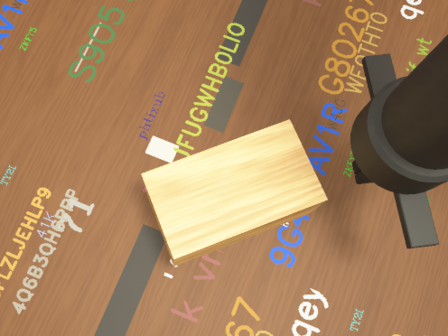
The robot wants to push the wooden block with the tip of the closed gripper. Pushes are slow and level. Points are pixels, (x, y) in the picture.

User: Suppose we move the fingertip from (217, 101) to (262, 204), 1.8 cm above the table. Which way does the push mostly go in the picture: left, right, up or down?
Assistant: down

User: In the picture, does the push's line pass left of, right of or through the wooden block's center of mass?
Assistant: Right of it

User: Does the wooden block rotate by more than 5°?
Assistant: Yes
